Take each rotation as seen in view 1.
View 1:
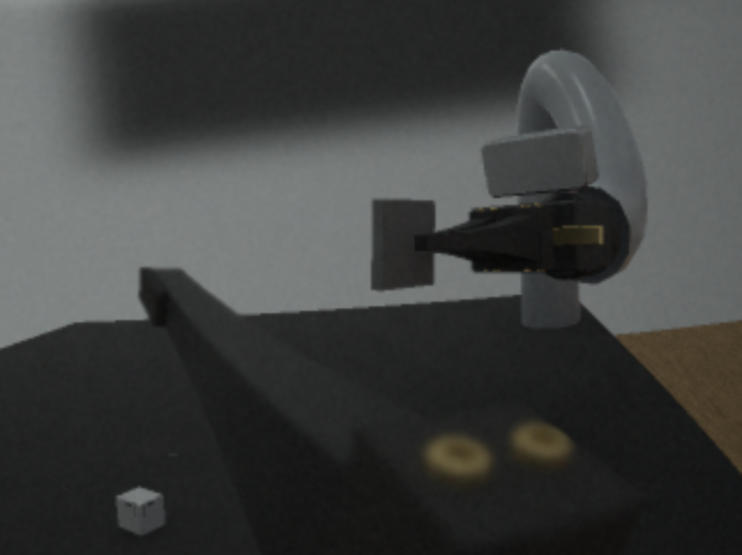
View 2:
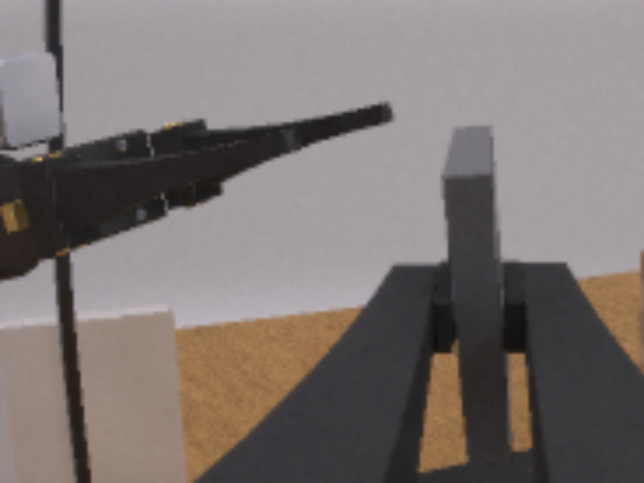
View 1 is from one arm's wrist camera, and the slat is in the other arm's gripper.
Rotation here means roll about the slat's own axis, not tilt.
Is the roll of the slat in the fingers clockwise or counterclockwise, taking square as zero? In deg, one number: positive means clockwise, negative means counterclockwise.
3.7
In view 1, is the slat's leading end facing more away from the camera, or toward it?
Toward
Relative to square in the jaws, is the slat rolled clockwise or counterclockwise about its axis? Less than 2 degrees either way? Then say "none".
Clockwise
